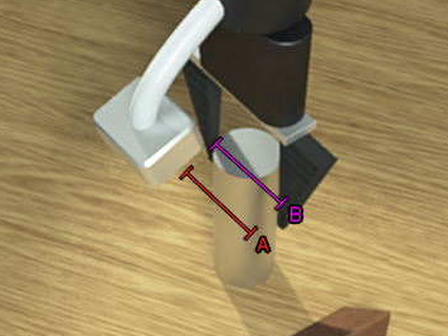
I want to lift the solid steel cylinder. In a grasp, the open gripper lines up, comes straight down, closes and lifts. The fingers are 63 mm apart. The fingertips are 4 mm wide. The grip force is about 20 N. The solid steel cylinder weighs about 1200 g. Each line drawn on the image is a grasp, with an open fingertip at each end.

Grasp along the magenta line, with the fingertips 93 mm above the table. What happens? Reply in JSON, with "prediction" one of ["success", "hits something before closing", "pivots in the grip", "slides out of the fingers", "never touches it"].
{"prediction": "success"}
